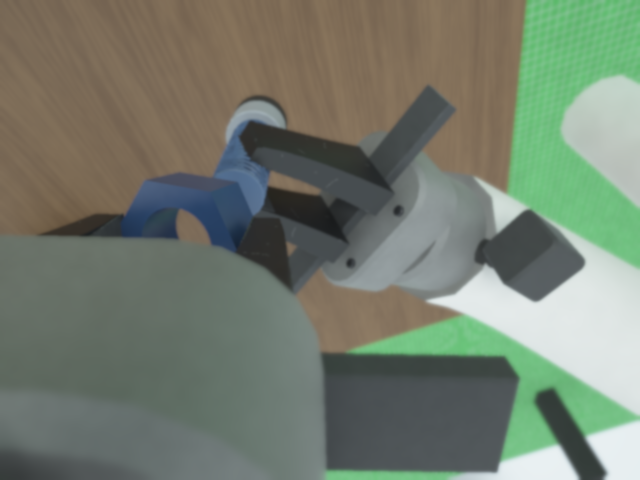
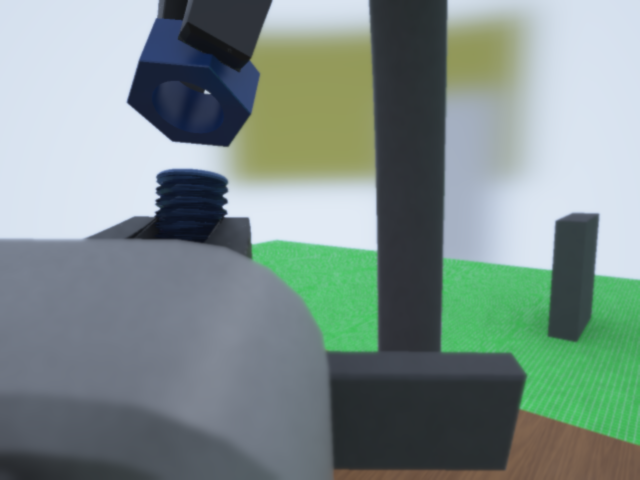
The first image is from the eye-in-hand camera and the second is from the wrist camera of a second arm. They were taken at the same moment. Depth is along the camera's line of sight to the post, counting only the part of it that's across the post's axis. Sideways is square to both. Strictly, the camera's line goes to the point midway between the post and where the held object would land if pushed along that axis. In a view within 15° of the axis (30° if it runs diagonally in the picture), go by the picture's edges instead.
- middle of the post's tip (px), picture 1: (236, 195)
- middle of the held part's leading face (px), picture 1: (206, 229)
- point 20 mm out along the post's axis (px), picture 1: (225, 225)
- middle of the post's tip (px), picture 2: (193, 177)
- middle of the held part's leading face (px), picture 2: (188, 108)
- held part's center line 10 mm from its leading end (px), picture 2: (196, 84)
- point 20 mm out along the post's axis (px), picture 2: (195, 107)
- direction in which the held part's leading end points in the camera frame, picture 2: [-0.09, 0.88, -0.46]
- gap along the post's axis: 21 mm
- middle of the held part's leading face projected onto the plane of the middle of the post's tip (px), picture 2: (185, 181)
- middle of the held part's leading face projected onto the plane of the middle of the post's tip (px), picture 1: (220, 196)
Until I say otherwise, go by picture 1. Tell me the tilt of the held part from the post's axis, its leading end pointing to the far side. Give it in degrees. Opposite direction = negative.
+10
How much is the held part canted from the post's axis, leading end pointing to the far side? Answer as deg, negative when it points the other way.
+10
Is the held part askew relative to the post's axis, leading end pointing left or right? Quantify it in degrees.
20 deg right
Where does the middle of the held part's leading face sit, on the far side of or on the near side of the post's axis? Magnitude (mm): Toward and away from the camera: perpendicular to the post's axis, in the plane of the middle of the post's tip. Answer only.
3 mm to the far side
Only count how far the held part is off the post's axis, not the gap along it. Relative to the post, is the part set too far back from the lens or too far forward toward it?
Too far back from the lens, 3 mm.
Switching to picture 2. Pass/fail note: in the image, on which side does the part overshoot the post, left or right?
Left
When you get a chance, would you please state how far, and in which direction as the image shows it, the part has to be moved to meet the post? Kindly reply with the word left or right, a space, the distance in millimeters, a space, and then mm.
right 2 mm
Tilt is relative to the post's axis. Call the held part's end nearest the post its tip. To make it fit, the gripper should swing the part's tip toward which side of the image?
Right
